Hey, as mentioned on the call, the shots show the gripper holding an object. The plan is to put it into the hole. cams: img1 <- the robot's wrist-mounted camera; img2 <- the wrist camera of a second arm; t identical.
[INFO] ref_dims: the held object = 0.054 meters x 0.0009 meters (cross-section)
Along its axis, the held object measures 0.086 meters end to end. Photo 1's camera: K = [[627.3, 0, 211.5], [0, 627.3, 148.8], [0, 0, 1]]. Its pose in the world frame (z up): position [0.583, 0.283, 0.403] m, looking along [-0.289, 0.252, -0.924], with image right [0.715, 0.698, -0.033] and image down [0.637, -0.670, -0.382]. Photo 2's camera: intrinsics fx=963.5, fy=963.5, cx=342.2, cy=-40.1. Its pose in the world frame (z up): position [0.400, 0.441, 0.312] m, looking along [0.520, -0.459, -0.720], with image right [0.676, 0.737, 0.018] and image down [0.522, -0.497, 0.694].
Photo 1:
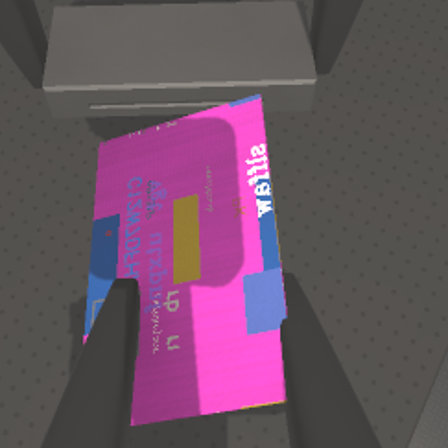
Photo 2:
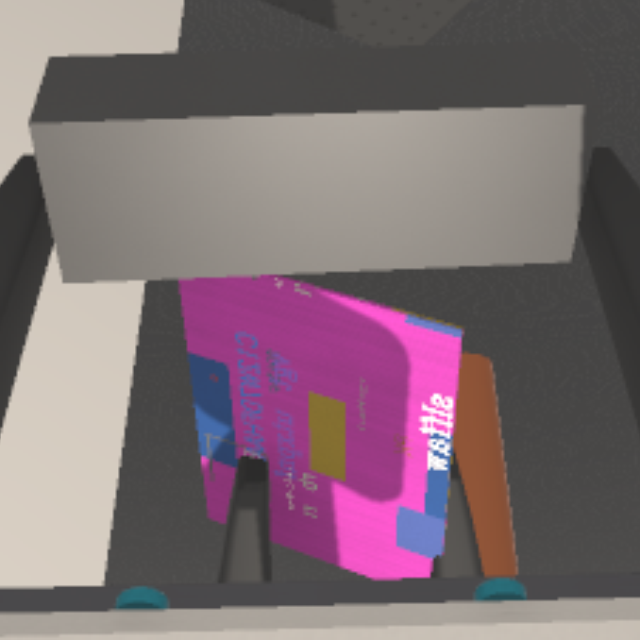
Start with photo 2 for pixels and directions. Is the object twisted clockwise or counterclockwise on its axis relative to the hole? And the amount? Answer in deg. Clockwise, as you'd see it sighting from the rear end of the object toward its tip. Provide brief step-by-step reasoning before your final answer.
Across its tip, its midline runs from (182, 249) to (454, 326)
Matched to the hole, that would run from (166, 293) to (456, 279)
So it's rolled about 23° counterclockwise
Answer: 23 deg counterclockwise
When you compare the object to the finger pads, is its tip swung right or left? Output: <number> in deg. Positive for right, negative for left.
-1
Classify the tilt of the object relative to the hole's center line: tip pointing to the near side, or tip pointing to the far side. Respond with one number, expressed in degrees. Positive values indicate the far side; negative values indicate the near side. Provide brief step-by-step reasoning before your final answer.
Tip at (312, 286)
50 mm back along its center line: (317, 458)
If it were straight, that would be at (314, 448)
The difference has a component of 9.8 px to the near side
At about 4.76 px/mm, that's 9.8 / 4.76 = 2.1 mm
Its rear end leans asin(2.1 / 50) = 2° that way, so its tip points to the far side
Answer: 2
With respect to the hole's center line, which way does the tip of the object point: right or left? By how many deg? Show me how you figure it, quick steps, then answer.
Tip at (312, 286)
50 mm back along its center line: (317, 458)
If it were straight, that would be at (314, 448)
The difference has a component of 2.6 px right
At about 4.92 px/mm, that's 2.6 / 4.92 = 0.5 mm
Its rear end leans asin(0.5 / 50) = 1° that way, so its tip points left
Answer: 1 deg left
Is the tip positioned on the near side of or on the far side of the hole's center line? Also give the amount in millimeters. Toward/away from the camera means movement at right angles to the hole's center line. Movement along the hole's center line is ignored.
3.5 mm to the near side
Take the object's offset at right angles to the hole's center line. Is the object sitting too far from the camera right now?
No
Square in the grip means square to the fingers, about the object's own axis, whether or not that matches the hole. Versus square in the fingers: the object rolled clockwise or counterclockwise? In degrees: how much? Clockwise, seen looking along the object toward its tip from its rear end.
23 deg counterclockwise
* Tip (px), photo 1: (177, 119)
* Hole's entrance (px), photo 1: (176, 103)
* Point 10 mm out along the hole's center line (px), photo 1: (176, 129)
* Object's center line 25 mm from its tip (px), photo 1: (177, 188)
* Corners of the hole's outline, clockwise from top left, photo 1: (93, 104), (259, 100), (258, 102), (94, 107)
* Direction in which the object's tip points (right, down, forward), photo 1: [-0.04, -0.80, 0.59]
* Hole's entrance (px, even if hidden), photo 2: (310, 235)
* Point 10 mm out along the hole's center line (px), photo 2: (310, 274)
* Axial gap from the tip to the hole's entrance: 9.0 mm
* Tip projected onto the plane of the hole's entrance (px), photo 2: (312, 251)
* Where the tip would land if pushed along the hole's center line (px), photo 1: (176, 96)
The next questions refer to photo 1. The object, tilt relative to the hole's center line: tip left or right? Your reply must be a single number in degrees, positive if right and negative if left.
0
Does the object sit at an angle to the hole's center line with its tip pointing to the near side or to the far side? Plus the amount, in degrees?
2 deg to the far side
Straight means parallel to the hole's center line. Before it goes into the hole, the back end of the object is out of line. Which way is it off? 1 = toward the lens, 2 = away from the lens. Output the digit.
1
